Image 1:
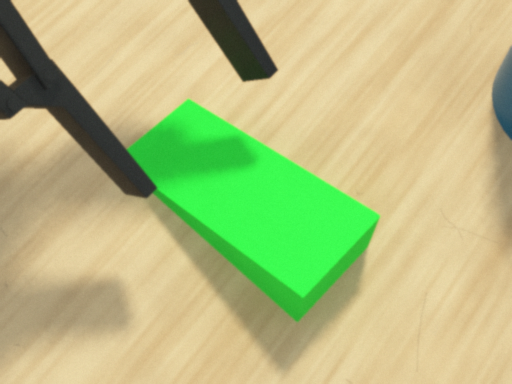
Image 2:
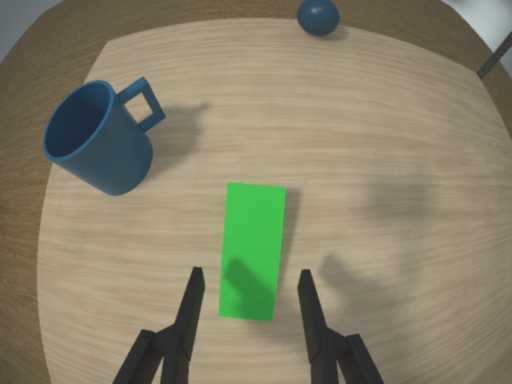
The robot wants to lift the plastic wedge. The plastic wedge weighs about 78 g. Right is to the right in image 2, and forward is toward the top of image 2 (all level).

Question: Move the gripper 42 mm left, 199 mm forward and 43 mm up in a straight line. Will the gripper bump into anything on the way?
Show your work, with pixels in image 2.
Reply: Path of the gripper's tip: [251, 279] to [206, 29]
Height above the table: 43 mm to 86 mm
Nothing is in the way.
Answer: No
